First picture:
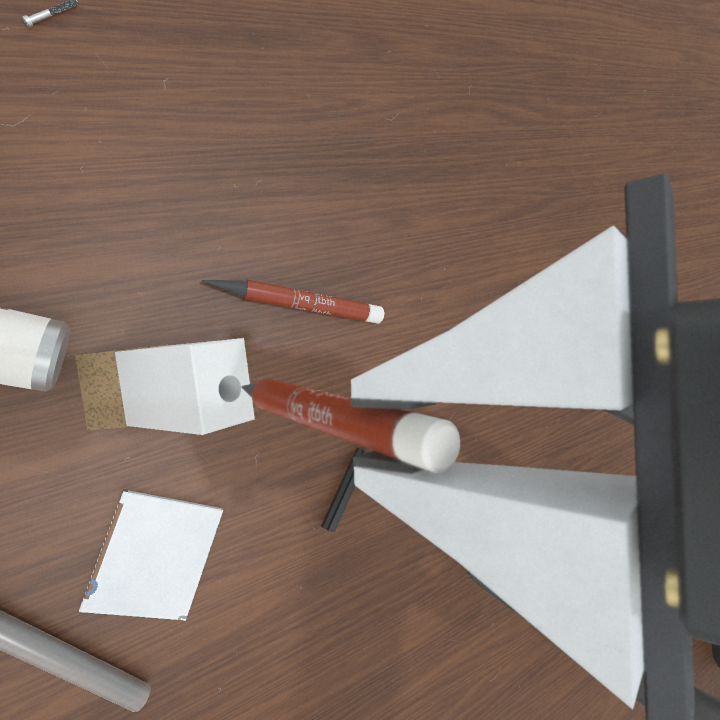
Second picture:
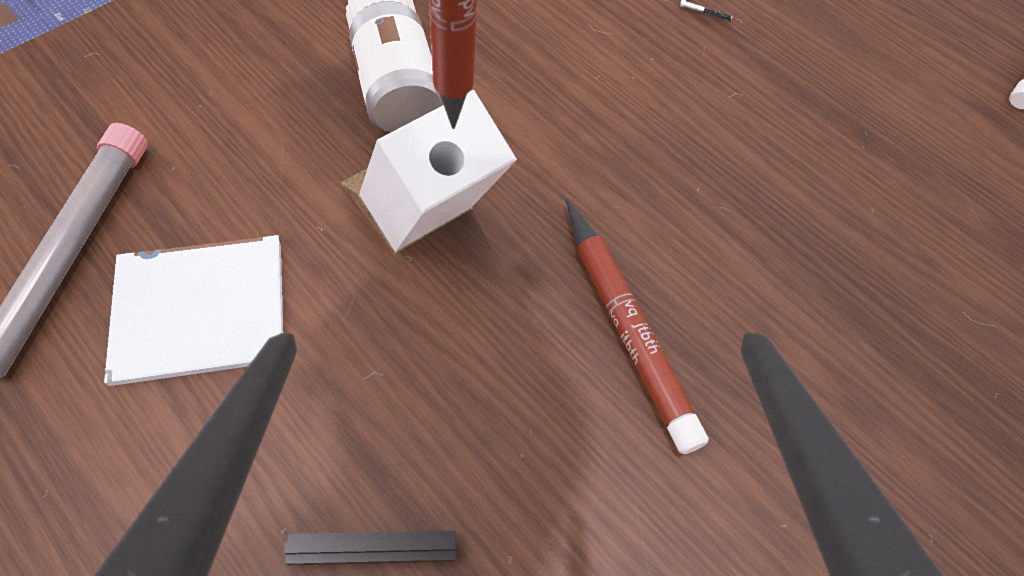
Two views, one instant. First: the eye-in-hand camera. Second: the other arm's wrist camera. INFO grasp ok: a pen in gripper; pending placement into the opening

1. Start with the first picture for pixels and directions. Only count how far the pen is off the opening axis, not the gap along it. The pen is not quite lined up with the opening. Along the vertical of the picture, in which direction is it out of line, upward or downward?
Upward
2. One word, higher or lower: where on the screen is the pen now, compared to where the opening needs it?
higher
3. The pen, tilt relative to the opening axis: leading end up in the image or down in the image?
up
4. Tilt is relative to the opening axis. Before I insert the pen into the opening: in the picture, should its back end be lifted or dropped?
Lifted
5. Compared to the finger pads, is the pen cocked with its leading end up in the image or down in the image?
up
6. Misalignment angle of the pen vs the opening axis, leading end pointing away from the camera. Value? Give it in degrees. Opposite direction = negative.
+16
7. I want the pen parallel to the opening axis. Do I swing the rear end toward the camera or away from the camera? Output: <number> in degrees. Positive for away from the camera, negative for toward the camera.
+16
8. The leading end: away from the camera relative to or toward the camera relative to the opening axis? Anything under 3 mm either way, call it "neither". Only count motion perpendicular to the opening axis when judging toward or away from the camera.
toward
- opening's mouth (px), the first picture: [230, 388]
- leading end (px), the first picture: [242, 386]
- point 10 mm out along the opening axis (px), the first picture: [244, 388]
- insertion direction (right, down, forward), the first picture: [-0.78, 0.03, 0.63]
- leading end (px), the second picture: [453, 128]
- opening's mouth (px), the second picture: [446, 158]
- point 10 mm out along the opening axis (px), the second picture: [453, 148]
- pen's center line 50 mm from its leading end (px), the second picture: [453, 11]
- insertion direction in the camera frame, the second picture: [-0.29, 0.14, 0.95]
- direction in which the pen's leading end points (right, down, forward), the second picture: [-0.08, 0.35, 0.93]
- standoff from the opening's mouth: 0.0148 m
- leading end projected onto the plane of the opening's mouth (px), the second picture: [443, 144]
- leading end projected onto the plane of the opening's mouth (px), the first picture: [220, 386]
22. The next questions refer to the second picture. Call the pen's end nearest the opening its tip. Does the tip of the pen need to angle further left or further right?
Further left
